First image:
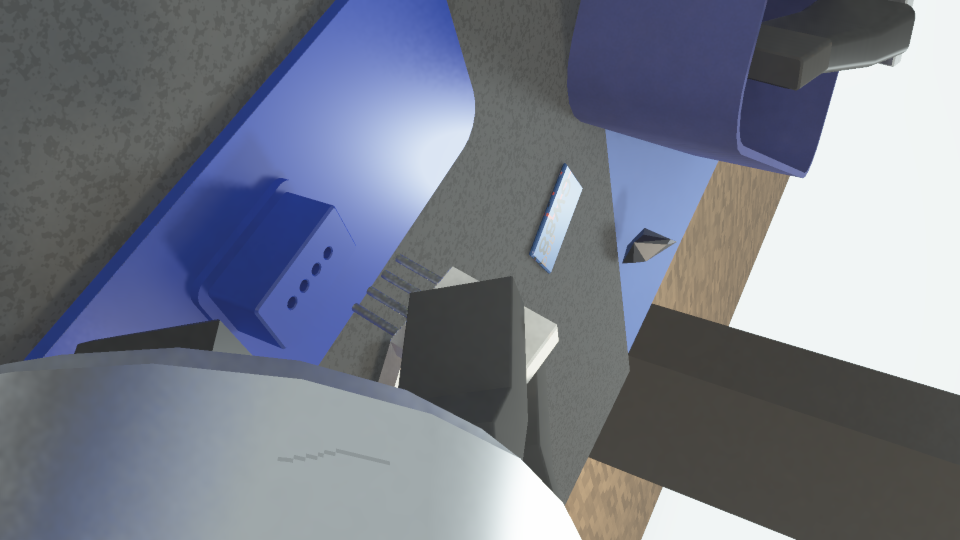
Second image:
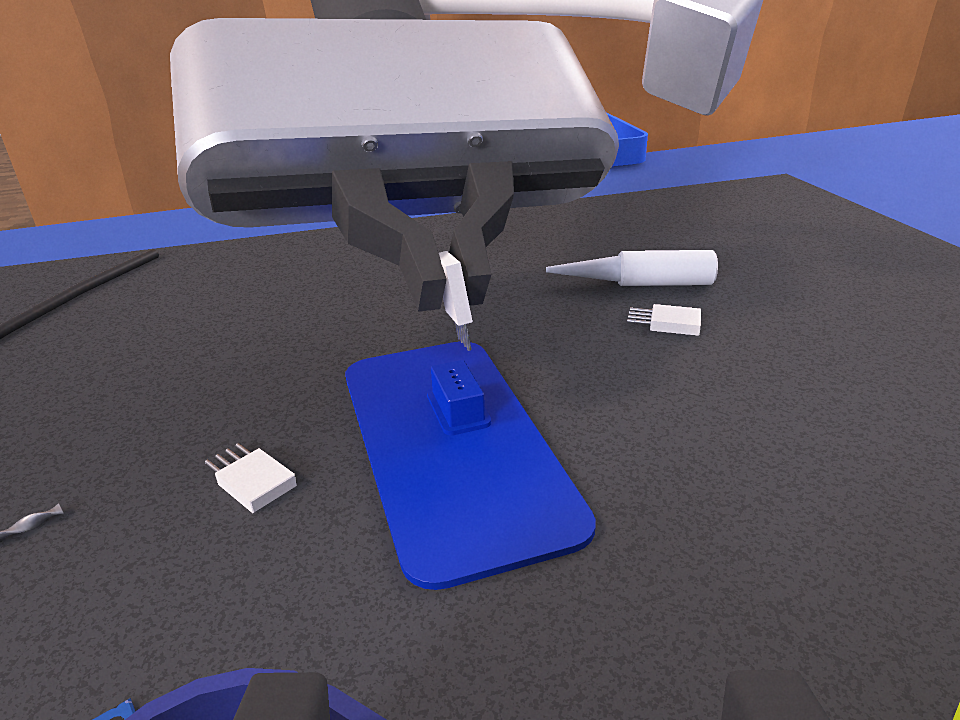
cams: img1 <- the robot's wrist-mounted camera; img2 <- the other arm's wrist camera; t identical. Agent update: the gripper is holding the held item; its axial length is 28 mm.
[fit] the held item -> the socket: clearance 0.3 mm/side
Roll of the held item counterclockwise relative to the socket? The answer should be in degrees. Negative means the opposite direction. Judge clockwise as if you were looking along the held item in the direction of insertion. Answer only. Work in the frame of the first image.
0
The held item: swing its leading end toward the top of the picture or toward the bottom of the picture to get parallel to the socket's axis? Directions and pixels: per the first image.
Down
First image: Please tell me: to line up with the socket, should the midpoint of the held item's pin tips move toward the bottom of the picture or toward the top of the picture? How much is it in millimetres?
2.8 mm down
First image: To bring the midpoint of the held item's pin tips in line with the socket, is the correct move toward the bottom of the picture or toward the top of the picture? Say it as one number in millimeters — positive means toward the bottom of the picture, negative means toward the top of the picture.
2.8
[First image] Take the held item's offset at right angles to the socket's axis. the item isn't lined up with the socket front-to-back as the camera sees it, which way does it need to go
back, away from the camera
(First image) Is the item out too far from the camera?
No
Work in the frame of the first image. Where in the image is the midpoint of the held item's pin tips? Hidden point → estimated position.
[376, 281]
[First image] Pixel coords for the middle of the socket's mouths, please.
[310, 277]
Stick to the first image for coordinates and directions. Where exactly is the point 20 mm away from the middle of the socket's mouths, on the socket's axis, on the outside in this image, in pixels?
[411, 313]
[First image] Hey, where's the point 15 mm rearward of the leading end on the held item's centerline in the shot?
[453, 327]
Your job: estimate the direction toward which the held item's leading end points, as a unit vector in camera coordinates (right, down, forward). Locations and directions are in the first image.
[-0.80, -0.44, 0.41]
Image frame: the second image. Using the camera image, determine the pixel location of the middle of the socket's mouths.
[456, 379]
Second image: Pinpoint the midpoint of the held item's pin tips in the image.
[464, 344]
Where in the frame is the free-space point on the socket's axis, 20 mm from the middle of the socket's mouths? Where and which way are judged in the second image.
[453, 324]
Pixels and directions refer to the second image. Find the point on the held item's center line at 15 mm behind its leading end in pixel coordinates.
[455, 299]
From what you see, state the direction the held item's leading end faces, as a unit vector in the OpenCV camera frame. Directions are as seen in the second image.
[0.18, 0.89, 0.42]
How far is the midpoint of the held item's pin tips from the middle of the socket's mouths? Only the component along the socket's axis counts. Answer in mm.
13.4 mm
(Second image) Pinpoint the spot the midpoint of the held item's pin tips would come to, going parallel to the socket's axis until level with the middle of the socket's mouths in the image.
[466, 380]
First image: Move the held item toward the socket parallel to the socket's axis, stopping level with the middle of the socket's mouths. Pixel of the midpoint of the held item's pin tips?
[309, 259]
